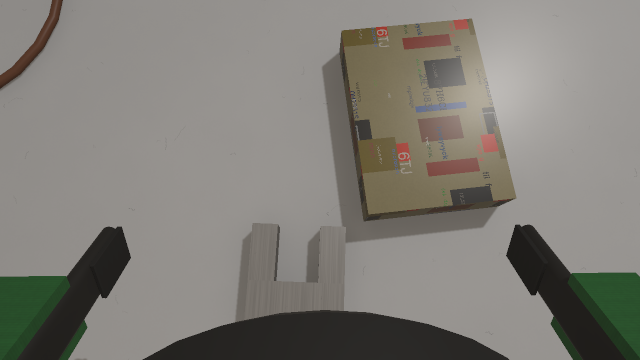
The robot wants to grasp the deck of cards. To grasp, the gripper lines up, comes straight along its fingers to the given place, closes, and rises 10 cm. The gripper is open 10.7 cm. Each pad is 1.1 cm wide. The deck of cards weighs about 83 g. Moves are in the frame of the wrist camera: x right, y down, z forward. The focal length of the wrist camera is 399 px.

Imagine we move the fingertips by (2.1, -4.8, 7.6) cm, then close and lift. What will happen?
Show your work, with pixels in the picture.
Open fingertips: (250, 114) and (478, 114)
Their height above the table: 1.1 cm
Way in: a finger hits the deck of cards at (489, 135).
Answer: A finger hits the deck of cards on the way in.

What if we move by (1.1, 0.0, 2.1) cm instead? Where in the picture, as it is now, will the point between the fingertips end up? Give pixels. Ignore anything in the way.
(352, 231)

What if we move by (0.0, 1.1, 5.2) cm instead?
(319, 248)
